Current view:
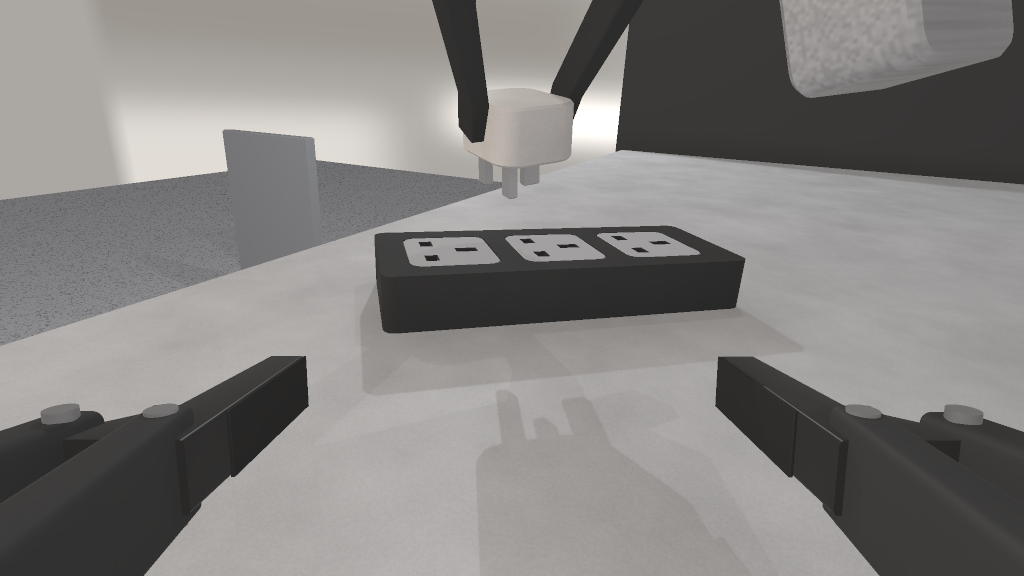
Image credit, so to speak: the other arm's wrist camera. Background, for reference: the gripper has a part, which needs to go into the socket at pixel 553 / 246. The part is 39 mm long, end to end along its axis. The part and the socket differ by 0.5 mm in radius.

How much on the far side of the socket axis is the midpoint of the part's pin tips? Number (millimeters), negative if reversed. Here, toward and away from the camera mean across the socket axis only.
-1.1

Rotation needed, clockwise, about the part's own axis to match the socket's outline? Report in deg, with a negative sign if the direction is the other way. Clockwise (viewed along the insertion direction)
+15

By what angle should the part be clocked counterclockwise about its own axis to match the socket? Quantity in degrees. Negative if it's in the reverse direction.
-15

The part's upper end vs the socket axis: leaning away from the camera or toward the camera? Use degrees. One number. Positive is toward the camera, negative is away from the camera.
+9

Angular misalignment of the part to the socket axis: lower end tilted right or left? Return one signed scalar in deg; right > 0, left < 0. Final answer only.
+2
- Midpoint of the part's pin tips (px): x=515, y=186
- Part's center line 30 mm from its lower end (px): x=515, y=118
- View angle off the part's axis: 72°
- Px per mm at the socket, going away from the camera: 0.6
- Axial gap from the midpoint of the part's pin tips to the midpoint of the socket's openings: 27.7 mm
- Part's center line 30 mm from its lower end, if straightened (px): x=518, y=117
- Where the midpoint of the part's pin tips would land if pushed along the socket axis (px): x=513, y=244
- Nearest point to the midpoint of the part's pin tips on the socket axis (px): x=557, y=188
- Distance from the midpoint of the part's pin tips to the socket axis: 19.1 mm
